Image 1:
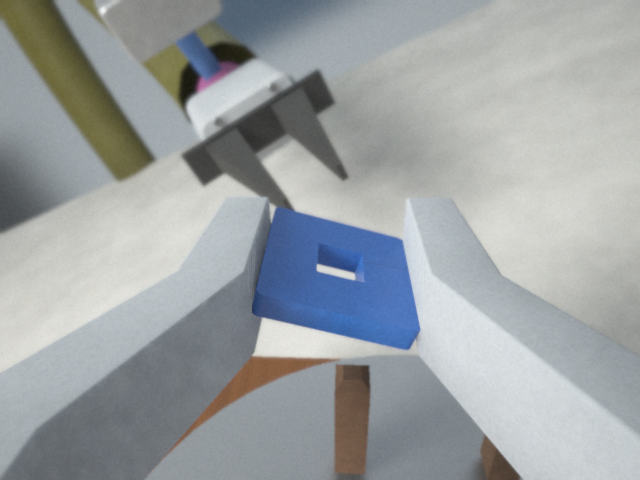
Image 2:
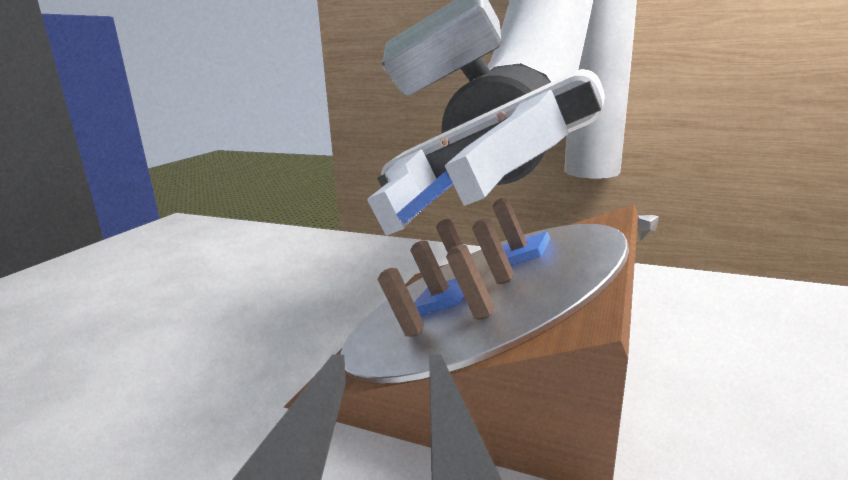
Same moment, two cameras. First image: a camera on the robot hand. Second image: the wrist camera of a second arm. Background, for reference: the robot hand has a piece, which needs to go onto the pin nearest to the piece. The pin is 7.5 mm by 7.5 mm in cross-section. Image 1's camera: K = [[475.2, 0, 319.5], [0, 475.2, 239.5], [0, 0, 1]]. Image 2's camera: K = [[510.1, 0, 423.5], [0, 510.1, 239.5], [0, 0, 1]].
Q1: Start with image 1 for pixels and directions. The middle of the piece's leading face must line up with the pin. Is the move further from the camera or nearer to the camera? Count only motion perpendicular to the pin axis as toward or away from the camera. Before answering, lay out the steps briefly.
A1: Image 1: leading end at [333, 282], pin at [352, 372]
Image 2: leading end at [439, 195], pin at [454, 247]
Let g be the gap along the axis, d the offset away from image 1's camera, and s the offset to the right in image 1
s ≈ -4.3 mm
In image 1 it looks 16.4 mm out along the axis: 0.66 g + 0.75 d + 0.02 s = 16.4
In image 2 it looks 21.9 mm out along the axis: 0.98 g - 0.18 d + 0.09 s = 21.9
Solving: g = 23.1 mm, d = 1.7 mm
Answer: nearer
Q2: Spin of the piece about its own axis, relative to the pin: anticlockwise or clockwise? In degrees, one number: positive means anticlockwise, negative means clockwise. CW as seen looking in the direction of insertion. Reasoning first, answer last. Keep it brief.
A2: Across its leading end, its midline runs from [261, 264] to [402, 298]
Matched to the pin, that would run from [261, 263] to [402, 299]
So it's rolled about 1° anticlockwise
Answer: 1
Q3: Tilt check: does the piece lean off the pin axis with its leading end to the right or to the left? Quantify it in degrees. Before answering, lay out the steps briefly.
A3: Leading end at [333, 282]
10 mm back along its center line: [349, 240]
If it were straight, that would be at [333, 238]
The difference has a component of 15.8 px to the right
At about 5.59 px/mm, that's 15.8 / 5.59 = 2.8 mm
Its back end leans asin(2.8 / 10) = 16° that way, so its leading end points to the left
Answer: left, 16°
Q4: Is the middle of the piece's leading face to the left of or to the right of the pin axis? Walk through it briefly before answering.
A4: Leading end at [333, 282], pin at [352, 372]
Gap along the axis ≈ 23.1 mm
Pushed straight on, it lands at [333, 365]
Its miss has a component of 19.8 px to the left
Scale that way ≈ 4.64 px/mm
Offset = 19.8 / 4.64 = 4.3 mm
Answer: left
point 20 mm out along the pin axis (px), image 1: [355, 301]
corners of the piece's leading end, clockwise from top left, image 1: [270, 225], [395, 257], [411, 353], [249, 316]
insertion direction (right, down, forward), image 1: [0.01, 0.84, 0.55]
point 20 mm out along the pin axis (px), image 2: [435, 204]
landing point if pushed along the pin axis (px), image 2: [462, 245]
